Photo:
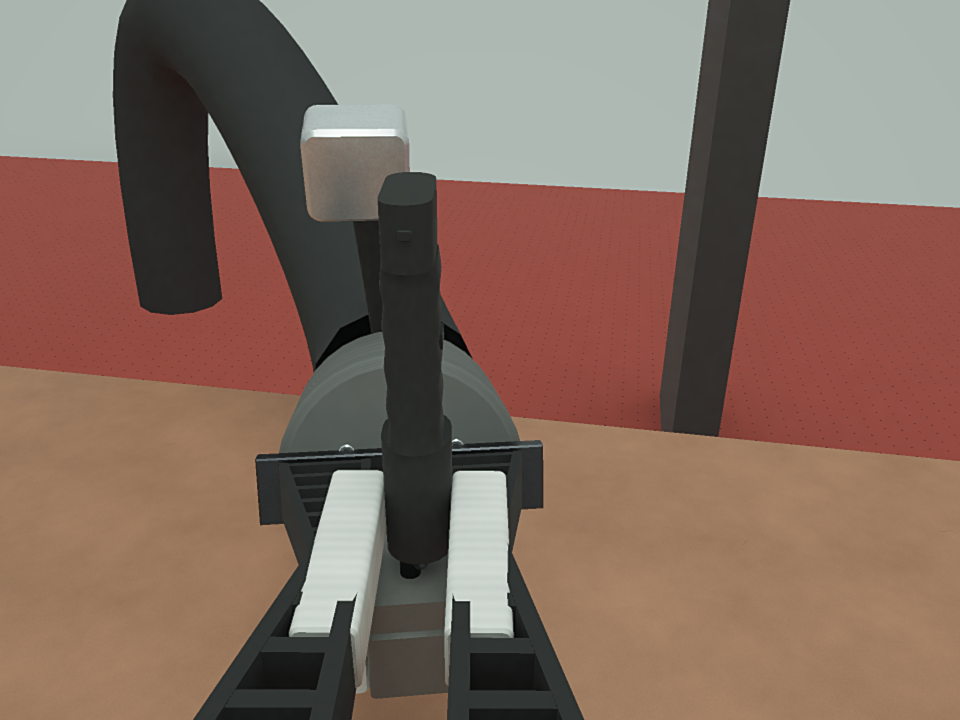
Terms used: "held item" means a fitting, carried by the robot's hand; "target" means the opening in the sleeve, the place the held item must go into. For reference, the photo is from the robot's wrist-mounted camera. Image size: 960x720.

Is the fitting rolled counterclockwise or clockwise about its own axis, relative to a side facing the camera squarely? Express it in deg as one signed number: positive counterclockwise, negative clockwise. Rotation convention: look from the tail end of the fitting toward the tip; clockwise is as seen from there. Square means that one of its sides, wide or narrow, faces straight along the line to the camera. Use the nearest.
-5
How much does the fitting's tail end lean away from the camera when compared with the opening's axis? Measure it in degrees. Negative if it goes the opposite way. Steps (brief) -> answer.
If it were straight, the fitting would be seen about 51° from end-on
It's seen about 49° from end-on
Its tail end leans 51 - 49 = 2° toward the camera, so its tip points away from the camera
Answer: -2
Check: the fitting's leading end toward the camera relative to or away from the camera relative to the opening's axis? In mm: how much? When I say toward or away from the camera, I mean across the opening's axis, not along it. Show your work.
Tip at x=421, y=560, opening at x=410, y=566
Gap along the axis ≈ 0.2 mm
Pushed straight in, it lands at x=421, y=561
Its miss has a component of 4.4 px away from the camera
Scale that way ≈ 3.41 px/mm
Offset = 4.4 / 3.41 = 1.3 mm
Answer: 1.3 mm away
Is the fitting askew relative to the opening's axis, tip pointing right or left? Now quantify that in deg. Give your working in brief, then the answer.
Tip at x=421, y=560
50 mm back along its center line: x=412, y=323
If it were straight, that would be at x=415, y=318
The difference has a component of 2.3 px left
At about 6.11 px/mm, that's 2.3 / 6.11 = 0.4 mm
Its tail end leans asin(0.4 / 50) = 0° that way
Answer: 0°
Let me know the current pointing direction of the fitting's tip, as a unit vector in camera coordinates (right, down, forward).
[-0.01, 0.89, 0.46]
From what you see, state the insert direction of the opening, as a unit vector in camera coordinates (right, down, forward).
[-0.01, 0.91, 0.42]
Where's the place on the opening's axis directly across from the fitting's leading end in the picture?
x=410, y=565
